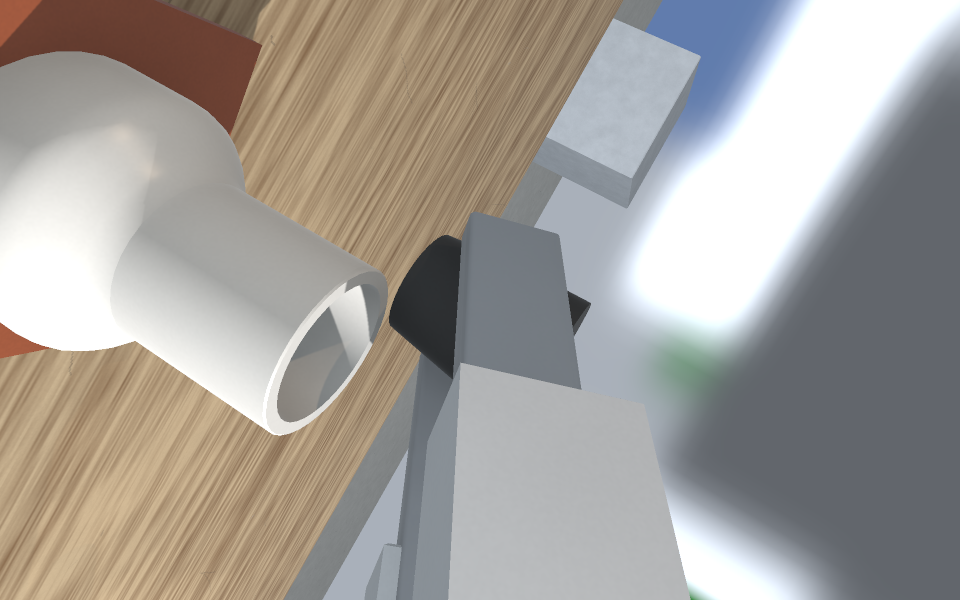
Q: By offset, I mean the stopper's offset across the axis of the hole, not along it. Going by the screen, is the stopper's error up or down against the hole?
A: The error is up on the screen.
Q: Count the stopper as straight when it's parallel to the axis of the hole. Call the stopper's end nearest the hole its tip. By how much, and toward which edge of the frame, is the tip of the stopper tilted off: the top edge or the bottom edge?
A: 2° toward the top edge
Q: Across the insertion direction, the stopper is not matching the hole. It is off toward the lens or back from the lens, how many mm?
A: Back from the lens, 24 mm.
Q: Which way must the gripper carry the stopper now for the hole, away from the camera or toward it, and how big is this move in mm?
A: Toward the camera, 24 mm.
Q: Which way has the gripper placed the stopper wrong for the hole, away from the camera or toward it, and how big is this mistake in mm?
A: Away from the camera, 24 mm.
